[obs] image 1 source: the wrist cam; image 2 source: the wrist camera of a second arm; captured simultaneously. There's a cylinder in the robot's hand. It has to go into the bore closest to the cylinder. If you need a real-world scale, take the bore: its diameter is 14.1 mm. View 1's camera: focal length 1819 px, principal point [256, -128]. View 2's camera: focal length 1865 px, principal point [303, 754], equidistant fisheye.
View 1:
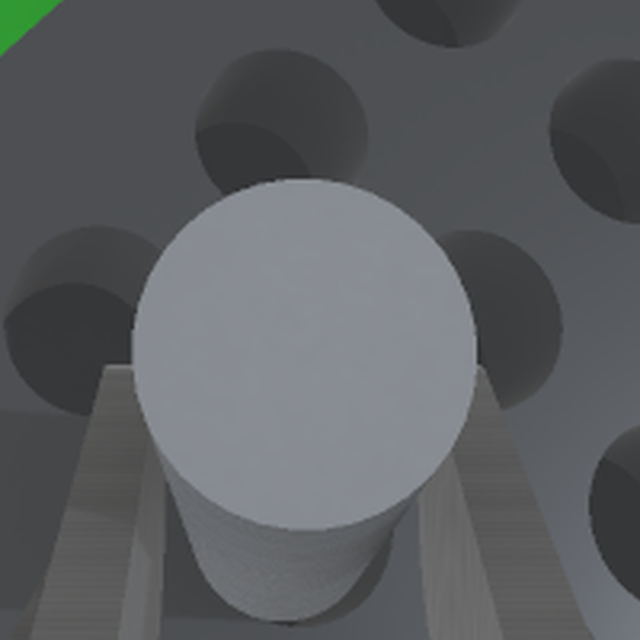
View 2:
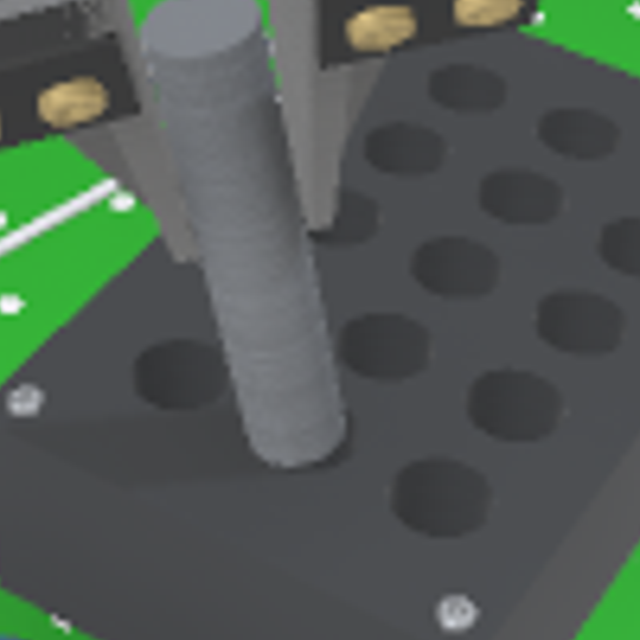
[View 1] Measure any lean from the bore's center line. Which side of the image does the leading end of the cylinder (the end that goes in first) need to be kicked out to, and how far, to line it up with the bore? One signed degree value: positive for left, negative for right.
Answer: 10°

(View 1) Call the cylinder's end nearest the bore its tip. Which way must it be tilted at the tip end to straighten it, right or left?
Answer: left
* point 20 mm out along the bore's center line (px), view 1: [363, 492]
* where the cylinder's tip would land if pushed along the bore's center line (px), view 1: [278, 524]
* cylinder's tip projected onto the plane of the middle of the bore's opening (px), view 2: [296, 435]
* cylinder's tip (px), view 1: [281, 522]
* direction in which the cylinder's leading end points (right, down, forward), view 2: [0.15, 0.52, 0.84]
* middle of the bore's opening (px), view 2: [307, 433]
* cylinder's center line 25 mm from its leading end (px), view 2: [265, 296]

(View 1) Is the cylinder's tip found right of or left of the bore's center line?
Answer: left
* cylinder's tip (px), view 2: [296, 428]
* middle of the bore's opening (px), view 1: [299, 522]

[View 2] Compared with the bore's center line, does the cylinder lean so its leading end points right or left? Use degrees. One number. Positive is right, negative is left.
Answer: 10

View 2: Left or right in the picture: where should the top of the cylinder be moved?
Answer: Right
